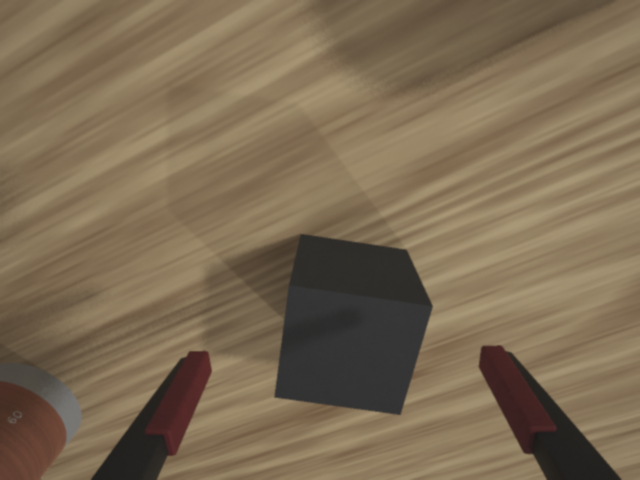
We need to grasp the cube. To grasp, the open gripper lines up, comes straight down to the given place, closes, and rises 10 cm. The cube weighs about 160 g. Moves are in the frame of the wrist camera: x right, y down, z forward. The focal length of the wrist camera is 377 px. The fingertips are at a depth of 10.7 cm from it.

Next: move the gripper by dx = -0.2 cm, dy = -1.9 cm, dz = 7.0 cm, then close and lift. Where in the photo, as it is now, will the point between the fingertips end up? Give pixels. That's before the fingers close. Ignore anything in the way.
[330, 271]

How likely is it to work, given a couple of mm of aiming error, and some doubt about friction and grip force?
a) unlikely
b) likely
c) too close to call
c

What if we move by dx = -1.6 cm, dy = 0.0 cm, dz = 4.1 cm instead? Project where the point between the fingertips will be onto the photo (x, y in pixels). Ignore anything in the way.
[296, 325]

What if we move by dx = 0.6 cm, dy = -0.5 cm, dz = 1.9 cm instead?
[356, 326]
